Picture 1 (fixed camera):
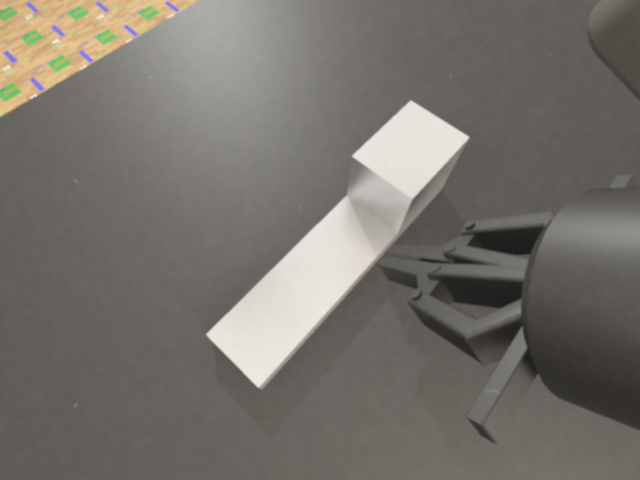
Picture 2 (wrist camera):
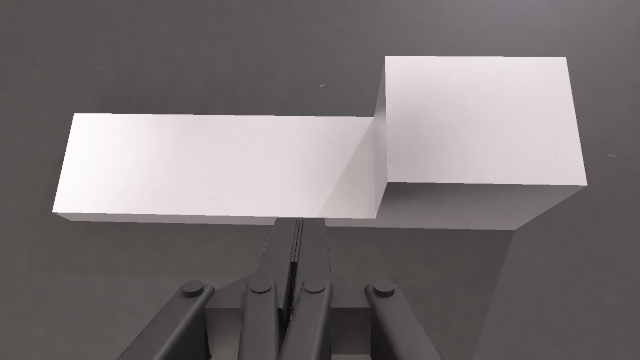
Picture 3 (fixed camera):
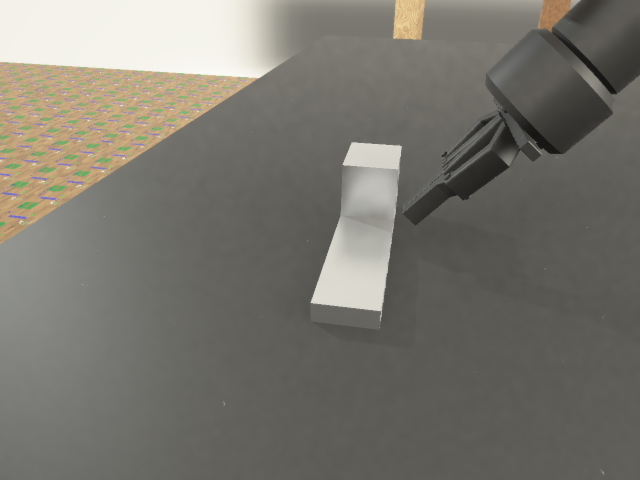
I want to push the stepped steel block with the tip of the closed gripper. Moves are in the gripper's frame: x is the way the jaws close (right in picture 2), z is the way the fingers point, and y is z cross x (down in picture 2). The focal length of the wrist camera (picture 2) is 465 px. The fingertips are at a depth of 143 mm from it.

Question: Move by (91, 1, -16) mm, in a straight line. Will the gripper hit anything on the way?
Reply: No.

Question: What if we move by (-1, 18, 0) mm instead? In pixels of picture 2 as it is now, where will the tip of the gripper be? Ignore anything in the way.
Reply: (299, 285)

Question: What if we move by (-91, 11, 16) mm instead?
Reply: (46, 244)

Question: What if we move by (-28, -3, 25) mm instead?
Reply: (226, 196)

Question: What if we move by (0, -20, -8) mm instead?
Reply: (296, 187)
